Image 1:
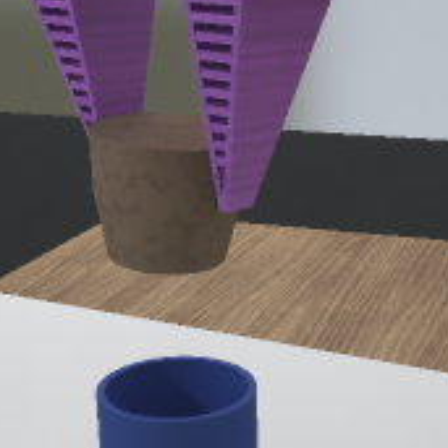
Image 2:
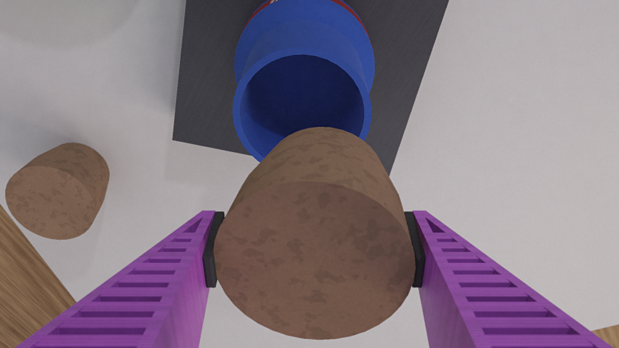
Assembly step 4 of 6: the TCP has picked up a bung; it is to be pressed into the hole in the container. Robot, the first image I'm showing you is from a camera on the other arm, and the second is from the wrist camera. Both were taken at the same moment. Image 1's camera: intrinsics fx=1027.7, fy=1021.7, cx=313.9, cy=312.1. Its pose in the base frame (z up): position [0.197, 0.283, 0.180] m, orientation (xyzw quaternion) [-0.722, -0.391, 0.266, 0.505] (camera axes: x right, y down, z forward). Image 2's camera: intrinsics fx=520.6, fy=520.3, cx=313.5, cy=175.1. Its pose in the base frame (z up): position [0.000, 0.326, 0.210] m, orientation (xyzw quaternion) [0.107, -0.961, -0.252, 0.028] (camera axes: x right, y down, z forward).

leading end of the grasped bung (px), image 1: [167, 253]
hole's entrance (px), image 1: [177, 386]
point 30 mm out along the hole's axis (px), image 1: [172, 269]
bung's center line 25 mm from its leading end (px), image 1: [169, 150]
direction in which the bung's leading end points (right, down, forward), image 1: [-0.08, 0.92, 0.39]
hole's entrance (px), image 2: [302, 115]
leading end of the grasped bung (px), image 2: [323, 182]
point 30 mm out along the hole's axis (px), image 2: [299, 167]
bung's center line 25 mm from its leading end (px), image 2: [314, 251]
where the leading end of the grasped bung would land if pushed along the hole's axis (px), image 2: [321, 125]
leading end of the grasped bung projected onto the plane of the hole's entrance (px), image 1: [172, 376]
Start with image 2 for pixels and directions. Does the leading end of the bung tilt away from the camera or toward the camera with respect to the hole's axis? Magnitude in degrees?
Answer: toward, 1°
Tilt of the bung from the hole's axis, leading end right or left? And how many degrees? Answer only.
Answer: right, 5°
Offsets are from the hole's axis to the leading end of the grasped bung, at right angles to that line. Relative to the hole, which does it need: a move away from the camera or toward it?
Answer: toward
